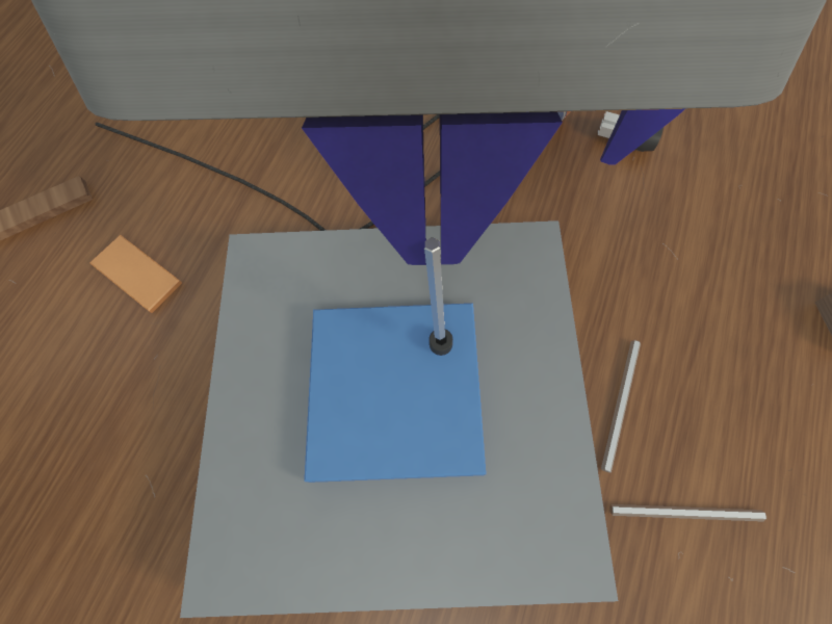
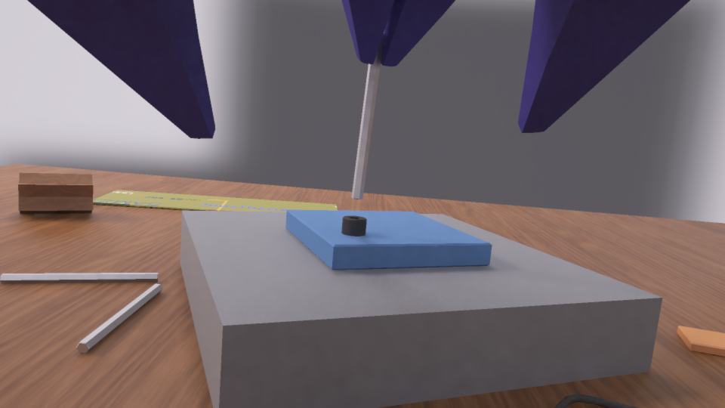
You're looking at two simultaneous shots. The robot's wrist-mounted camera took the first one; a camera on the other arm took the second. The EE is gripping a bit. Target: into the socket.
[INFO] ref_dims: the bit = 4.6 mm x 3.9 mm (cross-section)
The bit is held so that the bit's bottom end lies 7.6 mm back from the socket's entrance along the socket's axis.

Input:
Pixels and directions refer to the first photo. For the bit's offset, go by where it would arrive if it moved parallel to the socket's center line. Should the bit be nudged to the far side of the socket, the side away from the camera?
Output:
Yes

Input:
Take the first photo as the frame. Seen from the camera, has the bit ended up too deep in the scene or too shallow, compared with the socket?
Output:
Too shallow

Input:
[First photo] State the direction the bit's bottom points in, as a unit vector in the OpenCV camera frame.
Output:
[0.05, 0.39, 0.92]

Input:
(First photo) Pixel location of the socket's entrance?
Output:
x=441, y=339

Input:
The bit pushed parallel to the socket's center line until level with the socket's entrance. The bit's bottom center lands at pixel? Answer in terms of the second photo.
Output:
x=355, y=217

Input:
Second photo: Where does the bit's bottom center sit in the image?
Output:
x=357, y=198

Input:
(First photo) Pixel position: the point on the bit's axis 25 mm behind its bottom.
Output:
x=437, y=307

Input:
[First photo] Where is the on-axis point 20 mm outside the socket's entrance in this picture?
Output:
x=441, y=321

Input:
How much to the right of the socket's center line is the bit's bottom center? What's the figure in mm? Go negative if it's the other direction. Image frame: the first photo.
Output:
-0.5

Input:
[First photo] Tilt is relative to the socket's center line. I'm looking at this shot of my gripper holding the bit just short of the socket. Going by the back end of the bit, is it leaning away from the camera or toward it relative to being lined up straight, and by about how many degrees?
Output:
Away from the camera, 1.9°

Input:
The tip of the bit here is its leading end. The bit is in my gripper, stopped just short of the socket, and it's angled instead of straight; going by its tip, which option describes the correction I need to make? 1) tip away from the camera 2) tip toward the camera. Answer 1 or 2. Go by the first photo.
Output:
1

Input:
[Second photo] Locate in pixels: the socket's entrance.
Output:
x=354, y=217

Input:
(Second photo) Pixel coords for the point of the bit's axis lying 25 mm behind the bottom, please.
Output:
x=365, y=135

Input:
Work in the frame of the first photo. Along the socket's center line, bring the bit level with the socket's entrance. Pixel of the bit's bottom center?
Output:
x=439, y=340

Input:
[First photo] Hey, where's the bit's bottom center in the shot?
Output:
x=439, y=334

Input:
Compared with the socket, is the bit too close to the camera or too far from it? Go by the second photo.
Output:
Too far

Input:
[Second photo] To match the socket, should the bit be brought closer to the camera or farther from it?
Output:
Closer
